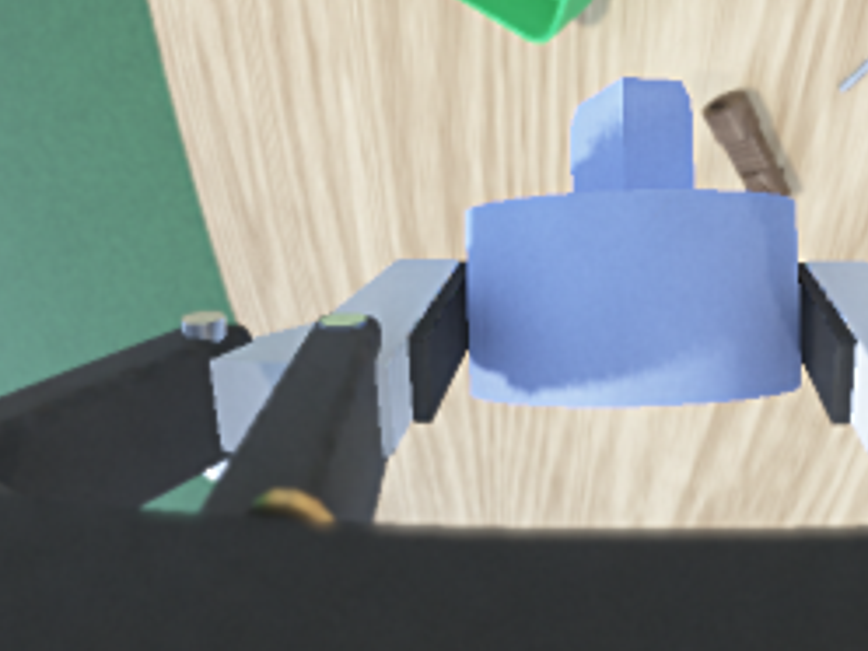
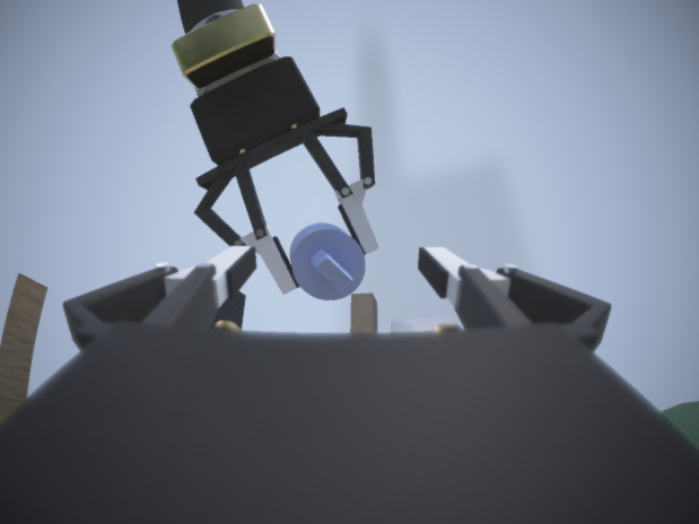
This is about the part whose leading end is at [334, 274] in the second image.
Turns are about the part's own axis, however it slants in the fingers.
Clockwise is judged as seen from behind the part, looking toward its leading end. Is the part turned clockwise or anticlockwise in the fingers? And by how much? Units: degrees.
20 deg clockwise
